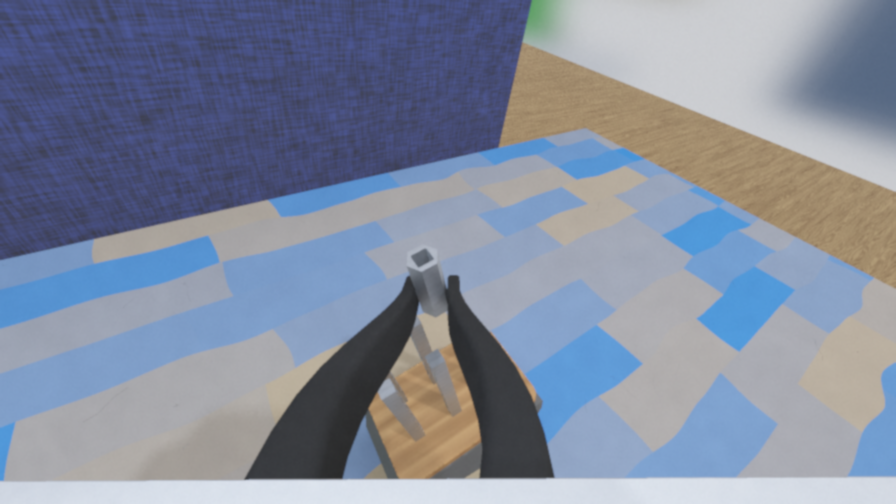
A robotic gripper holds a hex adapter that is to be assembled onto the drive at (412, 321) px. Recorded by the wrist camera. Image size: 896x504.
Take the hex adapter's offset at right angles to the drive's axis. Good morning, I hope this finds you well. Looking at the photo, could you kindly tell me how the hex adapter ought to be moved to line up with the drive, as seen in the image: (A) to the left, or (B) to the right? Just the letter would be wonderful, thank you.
A
